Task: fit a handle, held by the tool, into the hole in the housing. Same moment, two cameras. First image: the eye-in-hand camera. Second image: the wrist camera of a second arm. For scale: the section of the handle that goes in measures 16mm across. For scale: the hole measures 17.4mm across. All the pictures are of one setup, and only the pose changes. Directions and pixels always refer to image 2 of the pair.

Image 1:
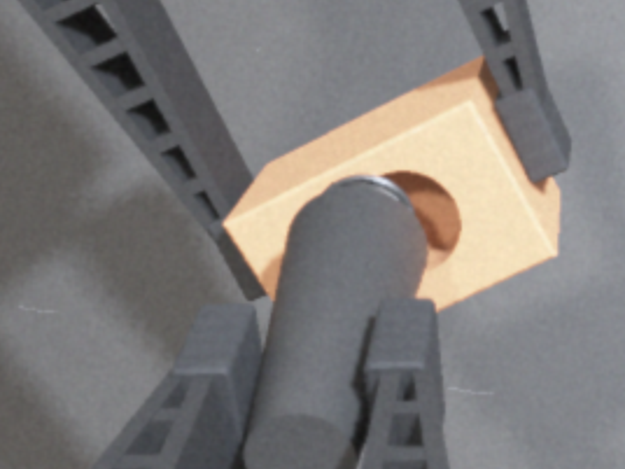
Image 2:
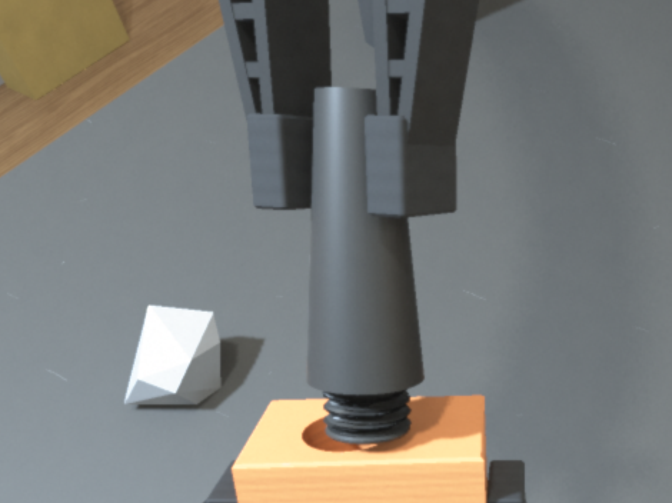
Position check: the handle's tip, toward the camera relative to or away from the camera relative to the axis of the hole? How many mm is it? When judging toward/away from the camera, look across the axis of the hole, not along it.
toward, 4.8 mm
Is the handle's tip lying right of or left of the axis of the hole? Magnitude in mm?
right, 3.6 mm
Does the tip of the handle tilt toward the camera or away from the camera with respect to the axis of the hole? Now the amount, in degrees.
toward, 6.7°
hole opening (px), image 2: [348, 430]
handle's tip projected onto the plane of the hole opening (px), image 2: [369, 439]

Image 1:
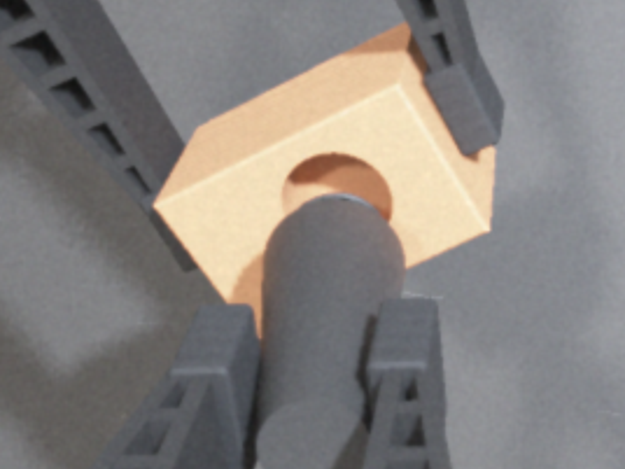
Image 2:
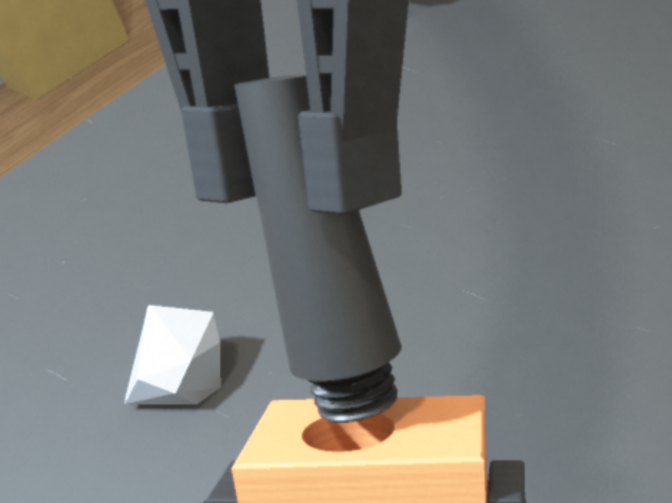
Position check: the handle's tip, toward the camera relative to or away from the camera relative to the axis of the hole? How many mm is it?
away, 3.4 mm
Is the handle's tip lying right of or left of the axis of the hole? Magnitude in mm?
right, 2.3 mm
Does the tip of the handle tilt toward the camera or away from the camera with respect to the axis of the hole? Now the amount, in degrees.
away, 0.1°
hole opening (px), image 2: [348, 430]
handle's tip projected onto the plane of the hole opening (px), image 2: [360, 421]
